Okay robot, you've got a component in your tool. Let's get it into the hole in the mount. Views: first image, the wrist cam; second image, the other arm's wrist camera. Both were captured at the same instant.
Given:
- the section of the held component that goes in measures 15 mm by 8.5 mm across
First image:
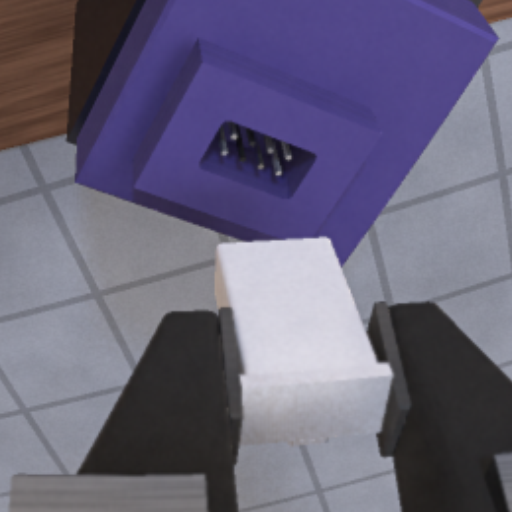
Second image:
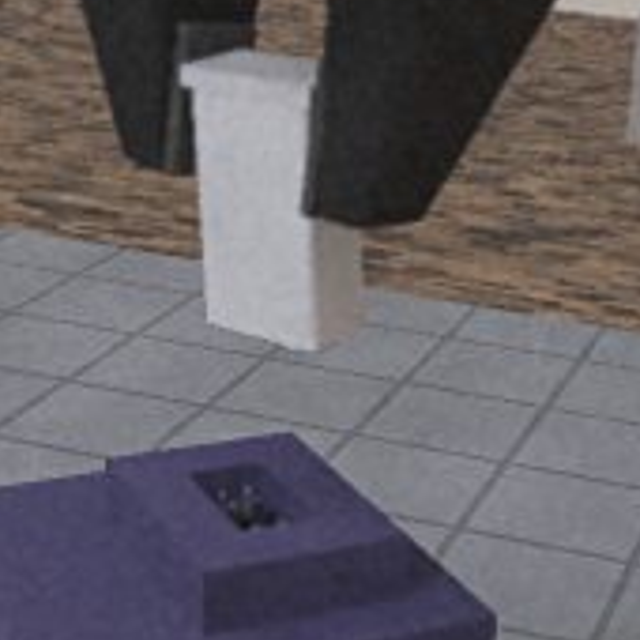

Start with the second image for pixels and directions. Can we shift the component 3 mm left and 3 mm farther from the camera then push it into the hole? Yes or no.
No. That move goes the wrong way. Tilt the component's tail end 4 degrees right, pivoting on its tip. Turn it 25 degrees clockwise, as seen from its tail end. Shift the component 3 mm left and 3 mm closer to the camera. Then guide it straight in.
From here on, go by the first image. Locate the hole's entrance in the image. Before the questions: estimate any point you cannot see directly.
(258, 161)
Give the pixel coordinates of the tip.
(271, 265)
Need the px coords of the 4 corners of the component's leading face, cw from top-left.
(216, 242), (330, 235), (324, 287), (213, 294)
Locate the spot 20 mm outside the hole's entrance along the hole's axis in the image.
(277, 250)
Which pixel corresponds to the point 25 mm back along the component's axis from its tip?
(310, 398)
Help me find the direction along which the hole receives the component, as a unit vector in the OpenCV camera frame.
[-0.02, -0.51, 0.86]
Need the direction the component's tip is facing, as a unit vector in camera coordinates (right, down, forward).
[-0.06, -0.45, 0.89]
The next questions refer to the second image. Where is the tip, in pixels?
(285, 327)
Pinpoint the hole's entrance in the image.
(251, 495)
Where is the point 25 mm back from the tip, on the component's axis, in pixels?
(274, 88)
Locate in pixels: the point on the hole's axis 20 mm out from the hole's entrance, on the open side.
(256, 317)
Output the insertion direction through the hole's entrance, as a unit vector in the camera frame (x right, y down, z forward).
[-0.06, 0.92, 0.40]
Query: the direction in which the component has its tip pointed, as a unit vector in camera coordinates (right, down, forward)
[0.01, 0.91, 0.42]
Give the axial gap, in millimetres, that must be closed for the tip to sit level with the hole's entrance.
18 mm
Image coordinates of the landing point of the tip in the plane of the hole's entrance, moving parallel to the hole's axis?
(279, 483)
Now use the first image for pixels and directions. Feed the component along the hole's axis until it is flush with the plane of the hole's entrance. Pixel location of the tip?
(255, 186)
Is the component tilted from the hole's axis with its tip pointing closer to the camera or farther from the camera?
farther
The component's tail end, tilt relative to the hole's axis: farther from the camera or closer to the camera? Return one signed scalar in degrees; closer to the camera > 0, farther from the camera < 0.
3
